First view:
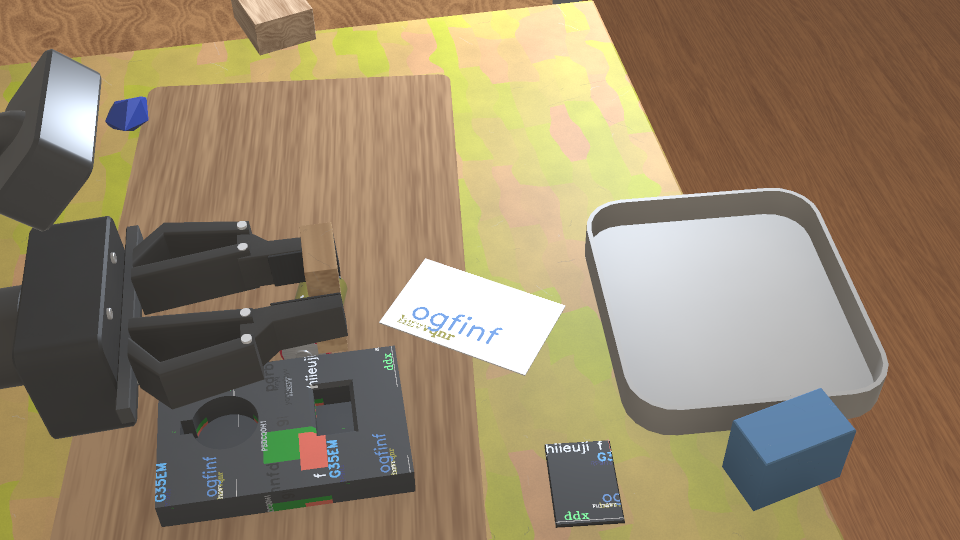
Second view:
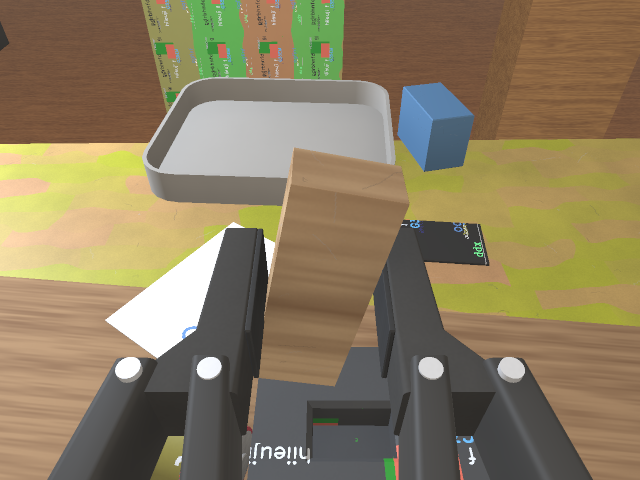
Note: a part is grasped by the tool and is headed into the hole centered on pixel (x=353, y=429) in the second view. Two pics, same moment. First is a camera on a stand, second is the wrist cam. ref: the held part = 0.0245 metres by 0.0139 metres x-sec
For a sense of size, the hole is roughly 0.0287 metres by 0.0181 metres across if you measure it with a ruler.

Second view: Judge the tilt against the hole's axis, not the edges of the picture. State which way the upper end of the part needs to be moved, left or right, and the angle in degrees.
Left, 12 degrees
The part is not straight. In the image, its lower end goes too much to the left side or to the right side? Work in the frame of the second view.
left
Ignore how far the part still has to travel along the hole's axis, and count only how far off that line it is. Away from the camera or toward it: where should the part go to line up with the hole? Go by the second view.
Toward it
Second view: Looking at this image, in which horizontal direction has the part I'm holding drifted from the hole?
To the left.
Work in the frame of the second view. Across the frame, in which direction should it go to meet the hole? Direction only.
right
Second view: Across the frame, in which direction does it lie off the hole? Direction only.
left
